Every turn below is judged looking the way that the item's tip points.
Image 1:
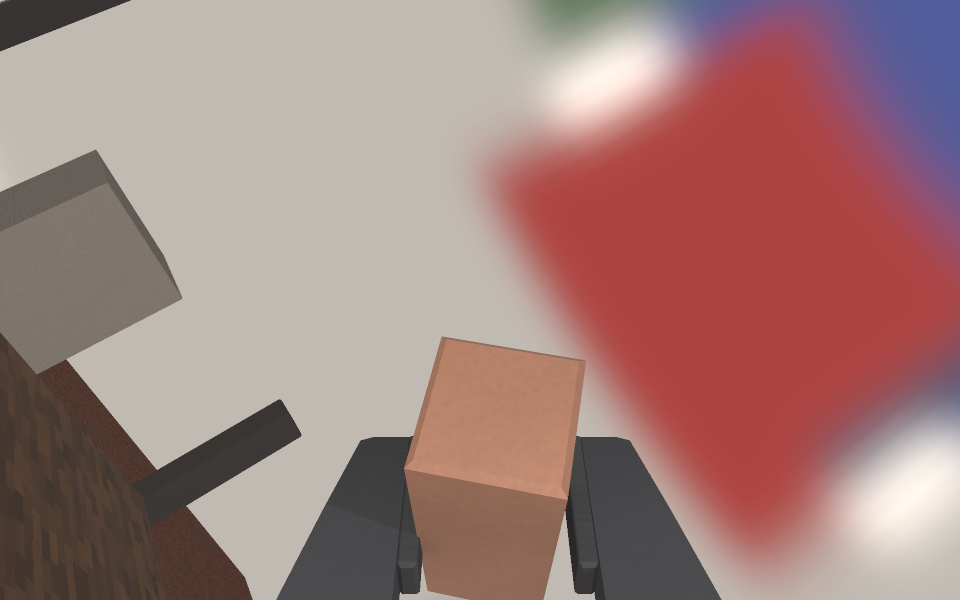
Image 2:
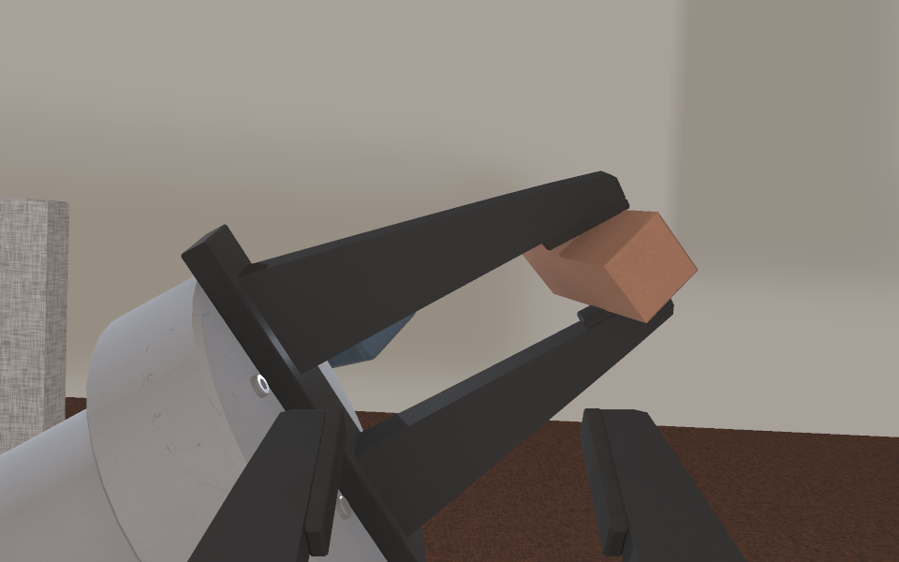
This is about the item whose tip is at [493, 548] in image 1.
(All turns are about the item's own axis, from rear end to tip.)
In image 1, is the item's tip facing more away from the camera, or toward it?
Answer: Away
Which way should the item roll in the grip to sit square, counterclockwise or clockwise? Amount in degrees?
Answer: Counterclockwise, 11 degrees
